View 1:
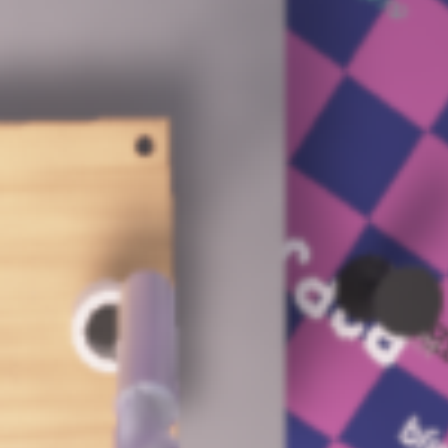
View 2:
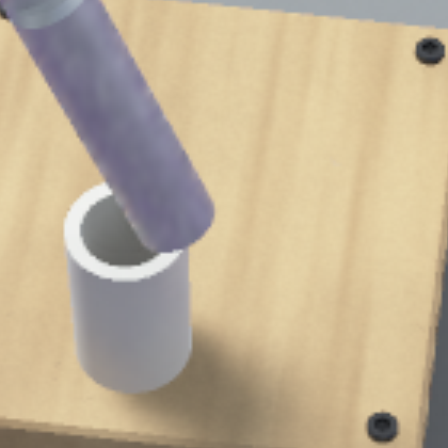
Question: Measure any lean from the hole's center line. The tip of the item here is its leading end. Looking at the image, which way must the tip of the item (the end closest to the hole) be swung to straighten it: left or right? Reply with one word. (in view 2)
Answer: left
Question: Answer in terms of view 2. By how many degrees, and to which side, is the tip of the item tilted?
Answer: 19.9° to the right
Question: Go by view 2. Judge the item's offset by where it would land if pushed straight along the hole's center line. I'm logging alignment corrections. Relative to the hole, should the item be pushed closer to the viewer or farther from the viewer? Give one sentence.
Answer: It should be pushed farther from the viewer.
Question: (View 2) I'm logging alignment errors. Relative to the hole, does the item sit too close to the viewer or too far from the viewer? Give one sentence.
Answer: It sits too close to the viewer.
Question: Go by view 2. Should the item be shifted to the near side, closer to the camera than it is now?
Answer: No
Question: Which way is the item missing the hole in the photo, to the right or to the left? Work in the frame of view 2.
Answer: It's missing it to the right.
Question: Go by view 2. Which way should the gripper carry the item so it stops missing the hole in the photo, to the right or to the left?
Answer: It should carry it to the left.
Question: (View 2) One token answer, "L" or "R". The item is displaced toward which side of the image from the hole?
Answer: R
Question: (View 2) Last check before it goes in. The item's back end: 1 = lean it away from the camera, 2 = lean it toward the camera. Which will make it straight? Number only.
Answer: 2
